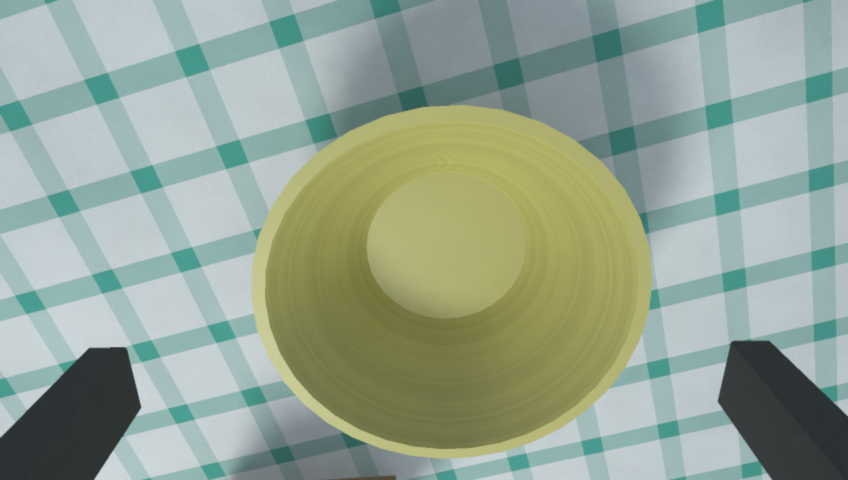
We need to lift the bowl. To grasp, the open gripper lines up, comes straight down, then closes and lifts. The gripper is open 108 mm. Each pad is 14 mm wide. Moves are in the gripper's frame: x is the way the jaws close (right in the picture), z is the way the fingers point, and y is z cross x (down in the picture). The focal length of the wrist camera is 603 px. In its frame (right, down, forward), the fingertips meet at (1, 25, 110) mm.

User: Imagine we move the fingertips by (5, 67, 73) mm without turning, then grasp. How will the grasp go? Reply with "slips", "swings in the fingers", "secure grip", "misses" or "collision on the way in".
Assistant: slips

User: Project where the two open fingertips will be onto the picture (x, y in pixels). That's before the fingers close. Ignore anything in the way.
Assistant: (282, 411) and (601, 407)

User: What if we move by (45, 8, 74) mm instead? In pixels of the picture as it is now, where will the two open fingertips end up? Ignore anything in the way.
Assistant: (398, 249) and (757, 245)

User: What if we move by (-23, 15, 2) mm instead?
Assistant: (38, 435) and (588, 429)

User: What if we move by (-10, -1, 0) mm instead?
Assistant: (81, 376) and (672, 370)

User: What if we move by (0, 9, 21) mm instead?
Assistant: (183, 353) and (673, 348)

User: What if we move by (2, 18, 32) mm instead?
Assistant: (213, 361) and (656, 356)
